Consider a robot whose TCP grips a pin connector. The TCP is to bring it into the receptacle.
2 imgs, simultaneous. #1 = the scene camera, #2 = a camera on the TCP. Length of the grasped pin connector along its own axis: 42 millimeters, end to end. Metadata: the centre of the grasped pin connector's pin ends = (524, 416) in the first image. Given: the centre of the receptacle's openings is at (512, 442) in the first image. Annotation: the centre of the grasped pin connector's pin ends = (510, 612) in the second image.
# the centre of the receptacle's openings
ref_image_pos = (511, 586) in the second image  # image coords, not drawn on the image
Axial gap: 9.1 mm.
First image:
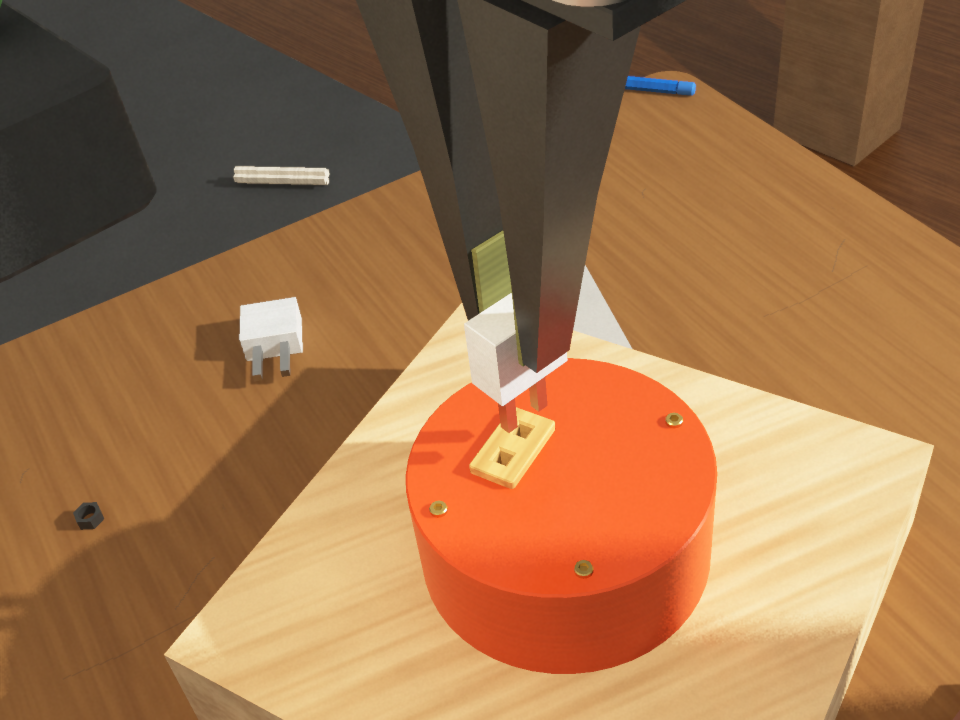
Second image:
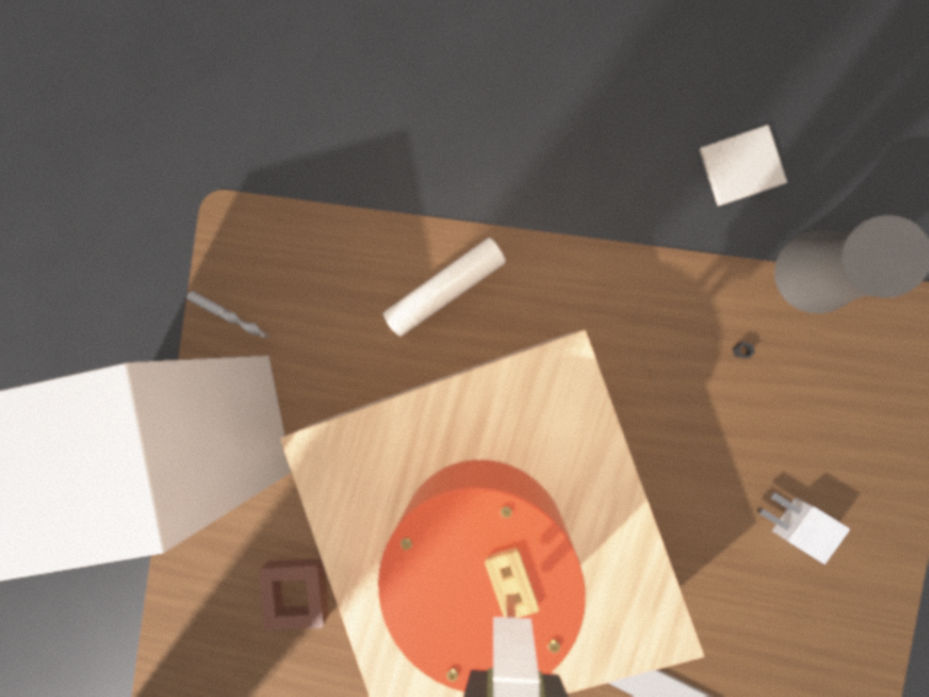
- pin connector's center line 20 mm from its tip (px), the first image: (519, 368)
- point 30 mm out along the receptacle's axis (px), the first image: (504, 372)
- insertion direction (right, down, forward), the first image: [0.09, 0.71, 0.70]
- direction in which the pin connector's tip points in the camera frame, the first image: [0.09, 0.71, 0.70]
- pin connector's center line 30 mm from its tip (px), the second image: (514, 683)
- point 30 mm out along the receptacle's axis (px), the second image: (516, 645)
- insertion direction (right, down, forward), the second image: [0.08, -0.01, 1.00]
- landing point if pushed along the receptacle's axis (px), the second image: (509, 596)
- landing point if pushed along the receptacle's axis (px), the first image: (526, 436)
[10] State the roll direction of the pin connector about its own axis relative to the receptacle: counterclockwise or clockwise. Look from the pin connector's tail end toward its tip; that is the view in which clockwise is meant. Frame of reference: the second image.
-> clockwise
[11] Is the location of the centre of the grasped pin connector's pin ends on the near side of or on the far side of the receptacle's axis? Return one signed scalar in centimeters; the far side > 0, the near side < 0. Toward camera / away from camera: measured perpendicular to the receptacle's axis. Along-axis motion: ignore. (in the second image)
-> 0.45
